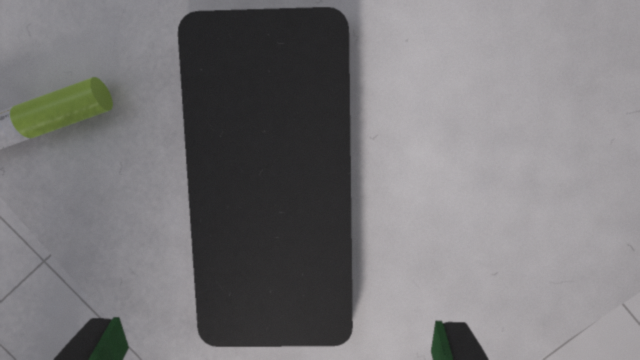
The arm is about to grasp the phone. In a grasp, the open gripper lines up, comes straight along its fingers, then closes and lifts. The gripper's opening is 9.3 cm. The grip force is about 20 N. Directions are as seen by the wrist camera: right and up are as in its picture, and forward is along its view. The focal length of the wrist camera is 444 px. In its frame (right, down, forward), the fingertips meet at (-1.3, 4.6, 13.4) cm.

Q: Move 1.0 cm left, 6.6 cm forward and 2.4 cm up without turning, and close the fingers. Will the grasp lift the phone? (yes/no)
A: no

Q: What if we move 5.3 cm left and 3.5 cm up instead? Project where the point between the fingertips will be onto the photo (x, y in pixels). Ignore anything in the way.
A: (101, 217)

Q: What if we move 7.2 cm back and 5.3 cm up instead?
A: (227, 131)

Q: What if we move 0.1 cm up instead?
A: (277, 328)

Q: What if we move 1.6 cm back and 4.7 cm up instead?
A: (271, 177)

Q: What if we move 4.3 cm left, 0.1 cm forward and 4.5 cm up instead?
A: (135, 184)

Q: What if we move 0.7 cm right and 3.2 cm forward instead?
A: (304, 304)
